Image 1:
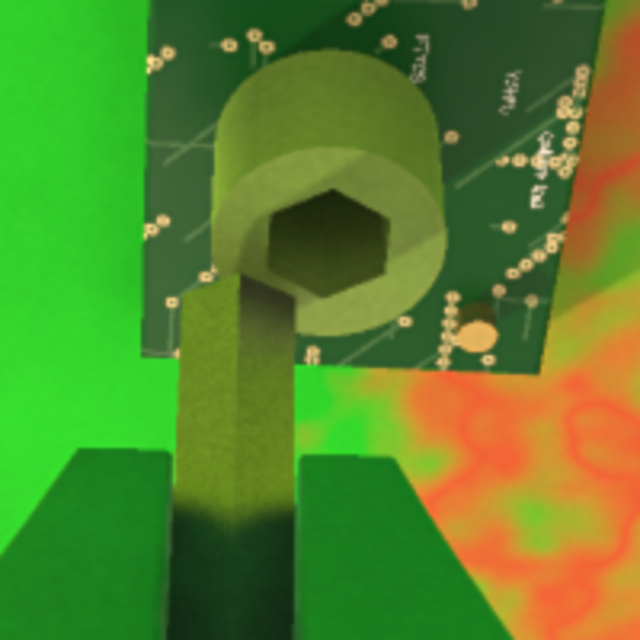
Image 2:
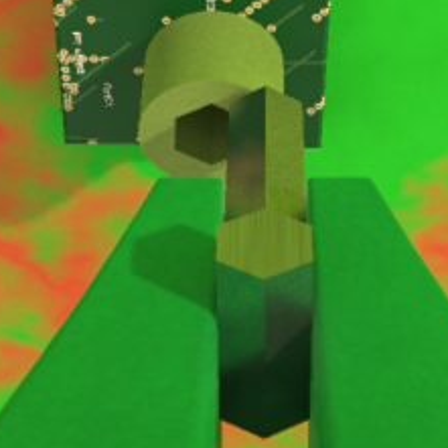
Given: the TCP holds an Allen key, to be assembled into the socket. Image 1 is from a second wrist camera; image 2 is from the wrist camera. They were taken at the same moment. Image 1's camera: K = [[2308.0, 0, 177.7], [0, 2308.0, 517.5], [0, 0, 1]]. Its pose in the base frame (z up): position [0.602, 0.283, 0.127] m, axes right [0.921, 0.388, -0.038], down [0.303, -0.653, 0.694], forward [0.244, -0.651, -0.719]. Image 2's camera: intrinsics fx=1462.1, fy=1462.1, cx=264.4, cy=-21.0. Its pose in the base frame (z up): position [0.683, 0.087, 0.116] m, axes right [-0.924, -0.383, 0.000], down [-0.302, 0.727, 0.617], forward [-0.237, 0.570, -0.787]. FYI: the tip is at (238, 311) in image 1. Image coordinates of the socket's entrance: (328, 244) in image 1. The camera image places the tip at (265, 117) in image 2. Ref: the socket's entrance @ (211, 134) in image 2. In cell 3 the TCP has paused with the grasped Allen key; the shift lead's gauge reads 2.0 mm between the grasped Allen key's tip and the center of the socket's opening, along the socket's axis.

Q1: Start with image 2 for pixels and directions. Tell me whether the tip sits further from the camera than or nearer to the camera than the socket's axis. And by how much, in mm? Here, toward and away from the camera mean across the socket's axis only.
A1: Nearer, 4.7 mm
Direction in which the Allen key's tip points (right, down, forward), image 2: [0.00, -0.48, 0.88]
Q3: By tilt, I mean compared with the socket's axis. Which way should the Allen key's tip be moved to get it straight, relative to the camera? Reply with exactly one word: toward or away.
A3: toward
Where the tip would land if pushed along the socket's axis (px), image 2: (265, 105)
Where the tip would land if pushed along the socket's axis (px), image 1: (238, 293)
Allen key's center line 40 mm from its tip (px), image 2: (264, 385)
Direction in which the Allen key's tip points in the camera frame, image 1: [0.03, -0.80, 0.60]
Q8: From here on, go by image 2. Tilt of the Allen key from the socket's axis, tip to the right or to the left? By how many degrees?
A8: 0°
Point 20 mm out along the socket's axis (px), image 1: (330, 437)
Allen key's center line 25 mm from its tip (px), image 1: (230, 604)
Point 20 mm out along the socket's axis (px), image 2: (205, 274)
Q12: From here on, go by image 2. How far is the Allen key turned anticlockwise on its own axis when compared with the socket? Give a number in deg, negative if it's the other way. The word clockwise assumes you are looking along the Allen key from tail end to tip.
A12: 1
